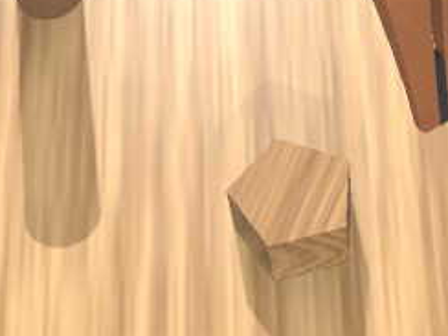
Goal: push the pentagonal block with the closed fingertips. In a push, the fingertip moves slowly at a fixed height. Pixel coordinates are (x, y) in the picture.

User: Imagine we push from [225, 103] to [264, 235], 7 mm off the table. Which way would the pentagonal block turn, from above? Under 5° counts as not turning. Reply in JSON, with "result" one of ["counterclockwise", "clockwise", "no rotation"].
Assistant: {"result": "counterclockwise"}
